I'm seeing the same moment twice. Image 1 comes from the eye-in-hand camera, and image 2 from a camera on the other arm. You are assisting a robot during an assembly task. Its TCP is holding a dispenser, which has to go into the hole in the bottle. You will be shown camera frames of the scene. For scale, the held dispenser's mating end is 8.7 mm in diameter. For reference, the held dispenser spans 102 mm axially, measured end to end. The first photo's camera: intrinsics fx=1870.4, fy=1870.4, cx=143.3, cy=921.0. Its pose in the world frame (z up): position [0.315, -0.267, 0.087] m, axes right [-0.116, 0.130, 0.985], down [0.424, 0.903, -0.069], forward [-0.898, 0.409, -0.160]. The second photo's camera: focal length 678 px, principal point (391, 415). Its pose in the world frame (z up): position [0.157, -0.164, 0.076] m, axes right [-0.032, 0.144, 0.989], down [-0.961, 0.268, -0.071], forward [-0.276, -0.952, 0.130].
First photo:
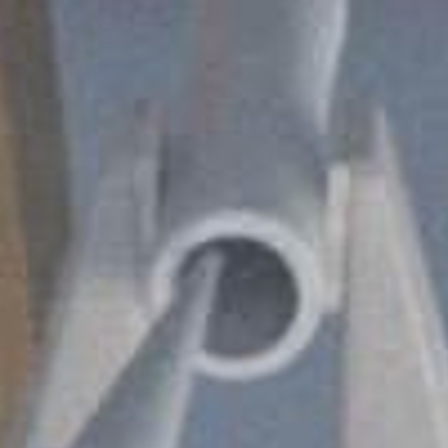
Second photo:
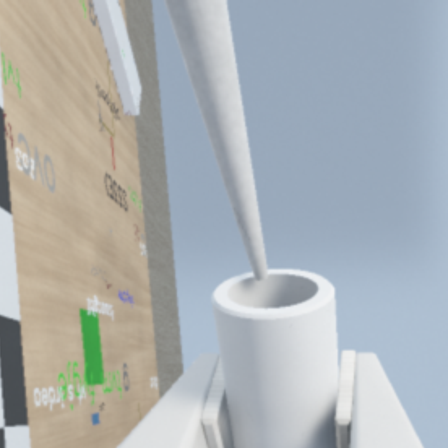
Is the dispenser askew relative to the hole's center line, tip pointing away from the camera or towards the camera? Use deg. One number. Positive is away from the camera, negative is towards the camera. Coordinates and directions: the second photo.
-2

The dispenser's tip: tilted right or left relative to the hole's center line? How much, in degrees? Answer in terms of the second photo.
Right, 7°

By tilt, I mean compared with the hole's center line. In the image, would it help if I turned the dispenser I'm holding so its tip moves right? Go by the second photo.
No

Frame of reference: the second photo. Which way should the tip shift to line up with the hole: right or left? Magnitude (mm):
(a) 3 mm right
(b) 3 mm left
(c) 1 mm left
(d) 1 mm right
d

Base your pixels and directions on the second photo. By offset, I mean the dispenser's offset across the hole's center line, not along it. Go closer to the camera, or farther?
Closer.

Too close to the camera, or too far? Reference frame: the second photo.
Too far.
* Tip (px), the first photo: (211, 260)
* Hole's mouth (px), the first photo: (233, 299)
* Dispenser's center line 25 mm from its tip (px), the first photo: (150, 394)
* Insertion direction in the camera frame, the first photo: [0.08, -0.67, 0.74]
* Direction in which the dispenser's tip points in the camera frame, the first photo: [0.21, -0.65, 0.73]
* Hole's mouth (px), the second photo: (273, 290)
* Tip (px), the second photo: (261, 277)
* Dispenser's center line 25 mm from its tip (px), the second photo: (209, 56)
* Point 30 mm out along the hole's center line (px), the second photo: (244, 3)
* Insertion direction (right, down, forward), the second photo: [0.00, 0.84, 0.54]
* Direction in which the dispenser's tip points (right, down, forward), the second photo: [0.12, 0.84, 0.53]
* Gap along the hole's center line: 0 mm
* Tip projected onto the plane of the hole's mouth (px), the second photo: (261, 279)
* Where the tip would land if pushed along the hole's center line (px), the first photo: (211, 259)

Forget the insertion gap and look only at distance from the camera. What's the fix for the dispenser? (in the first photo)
Move it away from the camera.

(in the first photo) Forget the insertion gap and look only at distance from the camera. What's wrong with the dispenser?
Too close to the camera.

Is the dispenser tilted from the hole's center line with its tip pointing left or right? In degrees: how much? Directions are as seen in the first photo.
Right, 7°
